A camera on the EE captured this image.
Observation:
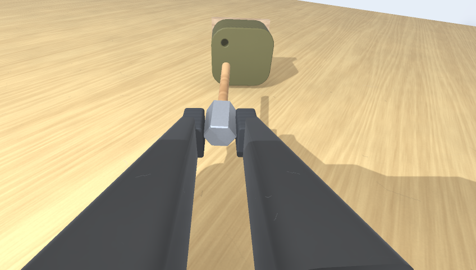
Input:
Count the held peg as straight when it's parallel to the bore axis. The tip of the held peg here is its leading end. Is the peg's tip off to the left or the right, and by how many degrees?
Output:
The right, 5°
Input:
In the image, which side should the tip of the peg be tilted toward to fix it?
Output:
Left
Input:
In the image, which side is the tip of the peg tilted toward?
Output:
Right
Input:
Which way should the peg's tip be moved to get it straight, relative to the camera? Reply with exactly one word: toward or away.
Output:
away
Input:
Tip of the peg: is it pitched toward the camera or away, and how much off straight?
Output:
Toward, 8°
